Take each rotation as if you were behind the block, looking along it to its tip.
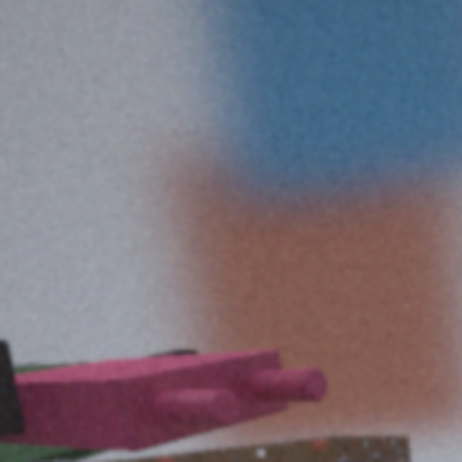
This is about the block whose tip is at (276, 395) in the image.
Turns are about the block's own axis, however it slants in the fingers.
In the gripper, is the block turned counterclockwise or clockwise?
Clockwise
